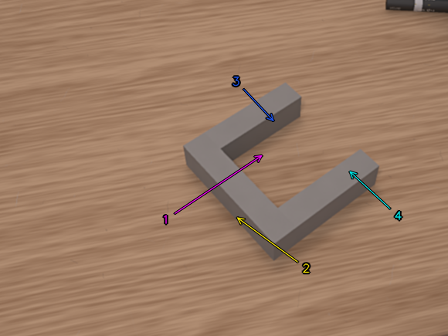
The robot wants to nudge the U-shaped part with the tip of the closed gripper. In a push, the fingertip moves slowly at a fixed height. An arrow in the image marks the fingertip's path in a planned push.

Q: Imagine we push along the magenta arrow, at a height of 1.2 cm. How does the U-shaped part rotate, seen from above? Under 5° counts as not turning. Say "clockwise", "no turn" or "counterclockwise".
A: clockwise
